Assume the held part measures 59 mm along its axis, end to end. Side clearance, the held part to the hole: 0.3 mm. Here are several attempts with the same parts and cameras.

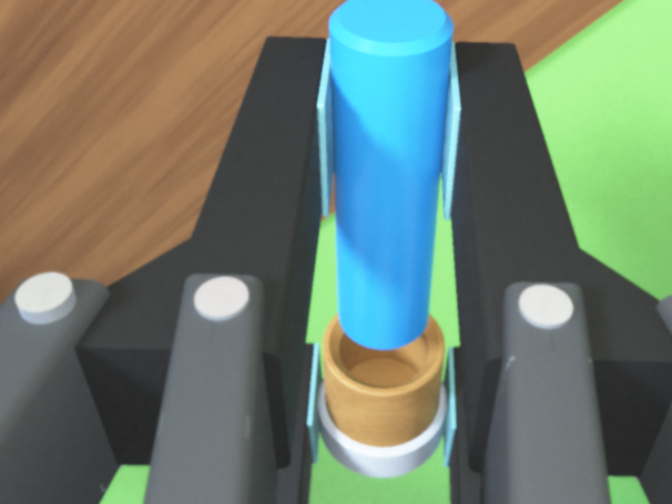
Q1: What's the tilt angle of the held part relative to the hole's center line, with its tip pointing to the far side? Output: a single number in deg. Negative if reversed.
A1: 0
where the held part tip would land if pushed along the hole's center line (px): (383, 342)

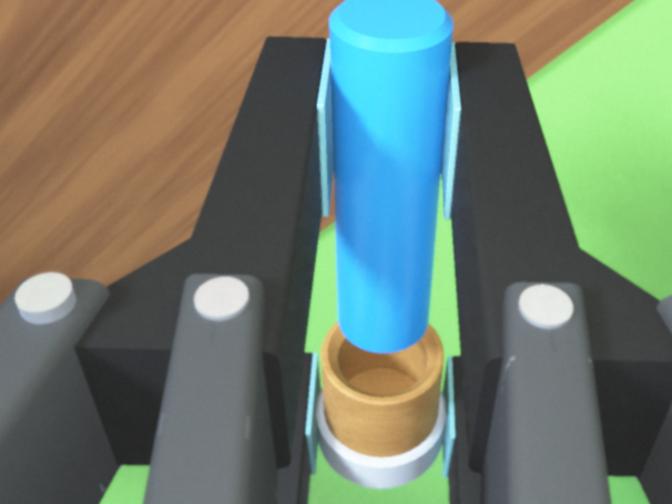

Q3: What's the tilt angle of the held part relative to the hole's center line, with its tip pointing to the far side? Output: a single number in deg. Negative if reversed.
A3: 0
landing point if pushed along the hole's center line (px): (382, 350)

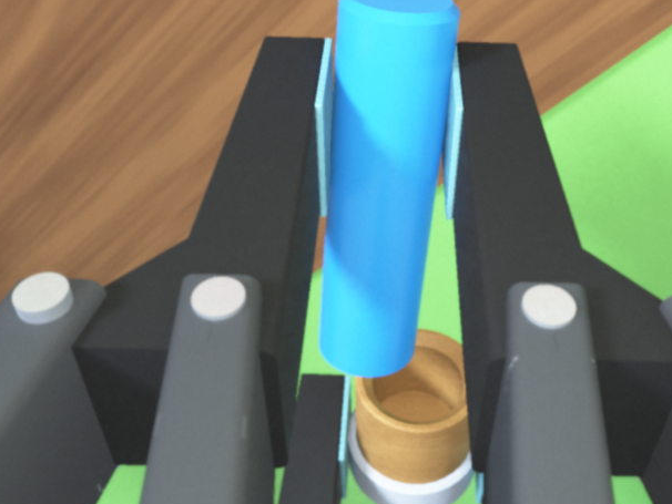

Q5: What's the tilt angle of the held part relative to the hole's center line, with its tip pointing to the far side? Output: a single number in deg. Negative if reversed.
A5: -10
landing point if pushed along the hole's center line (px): (366, 388)
